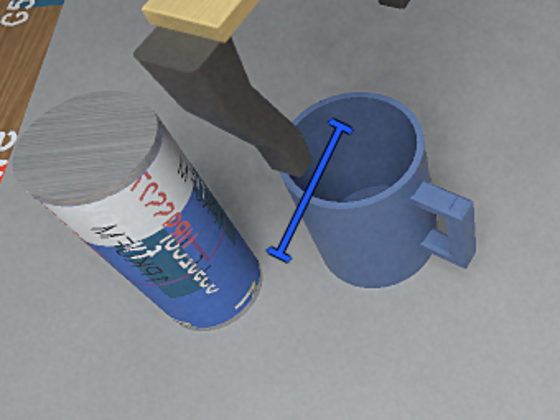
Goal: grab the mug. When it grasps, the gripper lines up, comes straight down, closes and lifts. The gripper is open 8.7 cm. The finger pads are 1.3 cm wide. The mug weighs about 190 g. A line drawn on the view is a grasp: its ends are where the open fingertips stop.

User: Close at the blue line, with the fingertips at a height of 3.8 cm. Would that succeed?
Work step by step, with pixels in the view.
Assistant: Open fingertips: [279, 254] and [340, 126]
Way in: clear.
The fingers overlap it by 4.8 cm from their tips.
They meet a corner or a slope.
That's too steep for friction to hold.
Answer: No.
